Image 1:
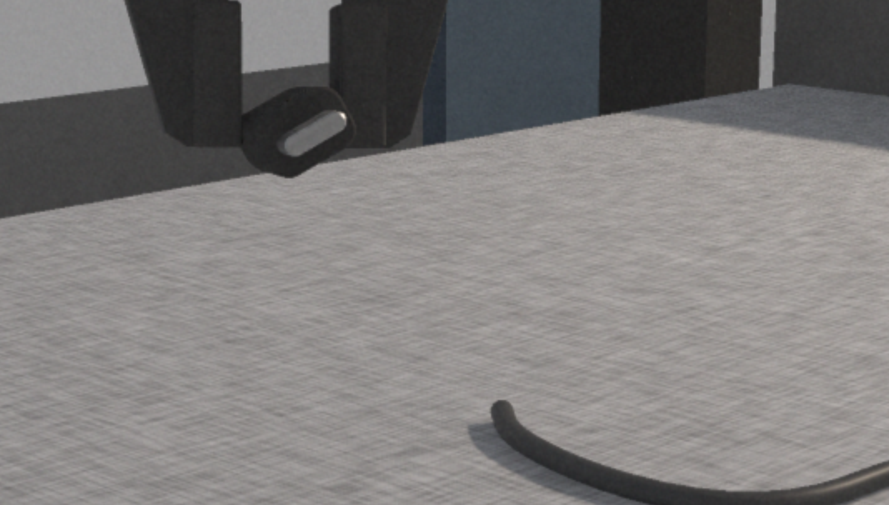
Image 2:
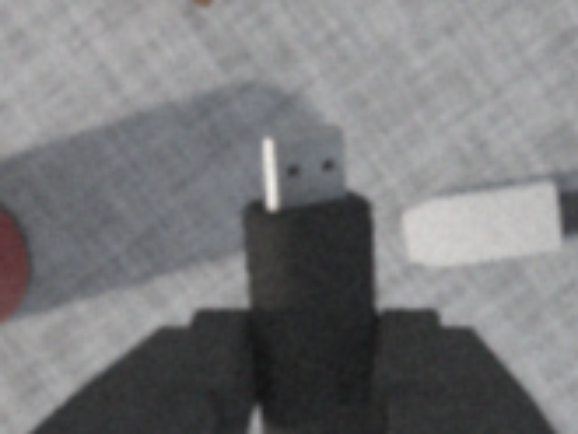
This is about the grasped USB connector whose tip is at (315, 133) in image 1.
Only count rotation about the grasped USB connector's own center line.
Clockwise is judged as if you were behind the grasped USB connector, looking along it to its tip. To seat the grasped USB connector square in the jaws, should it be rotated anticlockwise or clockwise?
Anticlockwise
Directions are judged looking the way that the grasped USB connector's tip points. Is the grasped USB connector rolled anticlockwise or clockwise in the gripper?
Clockwise
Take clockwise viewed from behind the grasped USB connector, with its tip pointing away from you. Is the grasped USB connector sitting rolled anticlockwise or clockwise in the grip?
Clockwise
